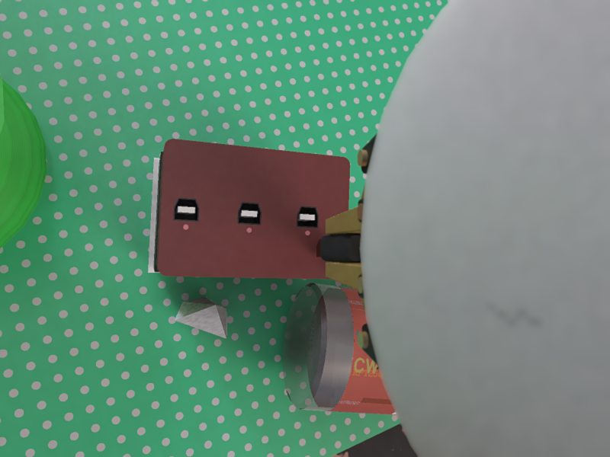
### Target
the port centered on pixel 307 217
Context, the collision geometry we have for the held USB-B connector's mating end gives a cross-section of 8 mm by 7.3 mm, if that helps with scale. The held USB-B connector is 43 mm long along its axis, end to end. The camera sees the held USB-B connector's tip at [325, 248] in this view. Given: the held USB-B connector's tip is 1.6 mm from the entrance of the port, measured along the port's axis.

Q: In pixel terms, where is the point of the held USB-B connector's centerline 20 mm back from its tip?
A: [339, 248]
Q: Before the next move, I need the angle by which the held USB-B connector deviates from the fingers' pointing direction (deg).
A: 0
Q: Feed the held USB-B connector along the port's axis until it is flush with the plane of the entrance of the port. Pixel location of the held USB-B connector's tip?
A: [324, 248]
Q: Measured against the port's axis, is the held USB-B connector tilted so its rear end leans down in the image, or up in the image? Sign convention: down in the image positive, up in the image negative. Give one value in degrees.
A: -1
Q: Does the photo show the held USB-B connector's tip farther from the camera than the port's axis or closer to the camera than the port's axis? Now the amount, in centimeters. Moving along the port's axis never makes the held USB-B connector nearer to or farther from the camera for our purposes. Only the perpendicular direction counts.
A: 0.65 cm farther
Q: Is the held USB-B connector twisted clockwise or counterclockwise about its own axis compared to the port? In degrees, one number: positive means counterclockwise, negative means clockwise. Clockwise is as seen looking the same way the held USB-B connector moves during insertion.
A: 2
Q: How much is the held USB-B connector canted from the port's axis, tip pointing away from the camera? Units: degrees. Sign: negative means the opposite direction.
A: 5
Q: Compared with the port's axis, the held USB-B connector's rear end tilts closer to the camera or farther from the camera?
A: Closer
